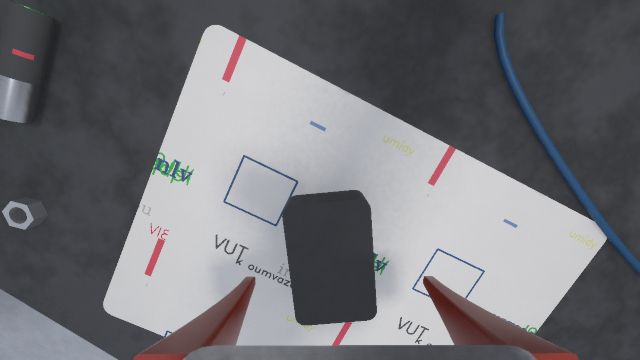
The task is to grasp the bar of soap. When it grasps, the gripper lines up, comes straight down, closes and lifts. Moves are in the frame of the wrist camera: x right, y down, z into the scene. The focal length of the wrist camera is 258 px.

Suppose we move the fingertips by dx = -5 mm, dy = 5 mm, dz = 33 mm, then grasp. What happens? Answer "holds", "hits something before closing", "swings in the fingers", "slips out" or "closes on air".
closes on air

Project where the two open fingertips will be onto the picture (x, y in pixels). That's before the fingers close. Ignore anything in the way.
(259, 268) and (395, 267)

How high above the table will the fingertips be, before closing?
29 mm
